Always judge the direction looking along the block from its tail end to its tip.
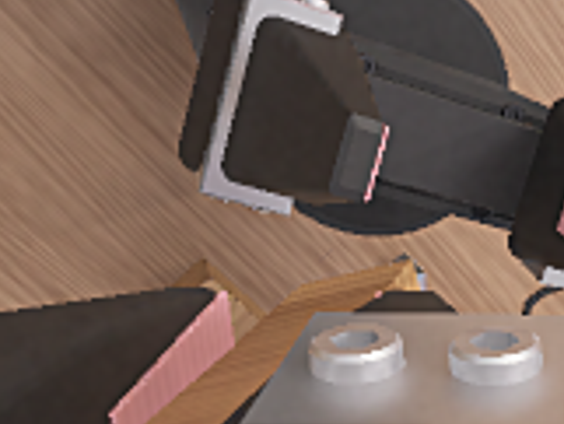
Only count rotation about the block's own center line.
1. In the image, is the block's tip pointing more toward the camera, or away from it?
away
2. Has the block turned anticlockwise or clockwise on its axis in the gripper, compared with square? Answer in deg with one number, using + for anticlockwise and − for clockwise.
14
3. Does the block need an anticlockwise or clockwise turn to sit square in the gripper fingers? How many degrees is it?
clockwise, 14 degrees
